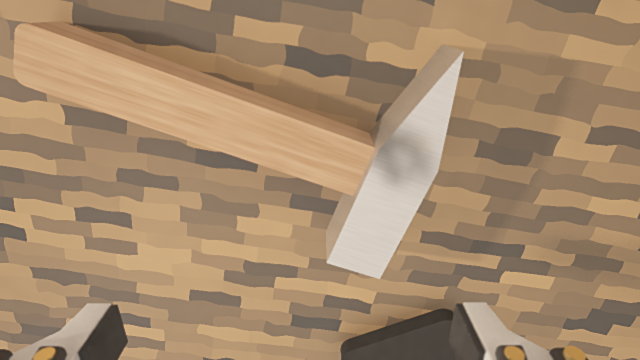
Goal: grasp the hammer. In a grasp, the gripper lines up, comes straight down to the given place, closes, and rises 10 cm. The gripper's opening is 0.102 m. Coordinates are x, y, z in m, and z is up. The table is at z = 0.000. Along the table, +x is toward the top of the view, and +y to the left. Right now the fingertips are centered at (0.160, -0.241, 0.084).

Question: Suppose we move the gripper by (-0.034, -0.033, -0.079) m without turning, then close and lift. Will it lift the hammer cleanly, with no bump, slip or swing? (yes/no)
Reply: no

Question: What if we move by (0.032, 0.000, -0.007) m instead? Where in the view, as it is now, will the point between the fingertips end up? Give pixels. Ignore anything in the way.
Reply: (285, 220)

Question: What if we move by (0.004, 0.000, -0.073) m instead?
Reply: (298, 200)

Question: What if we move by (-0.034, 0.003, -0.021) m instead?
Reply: (286, 346)

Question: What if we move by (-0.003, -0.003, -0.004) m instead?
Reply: (299, 320)

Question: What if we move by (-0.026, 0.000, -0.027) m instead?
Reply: (295, 320)

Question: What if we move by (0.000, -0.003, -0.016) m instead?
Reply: (299, 287)
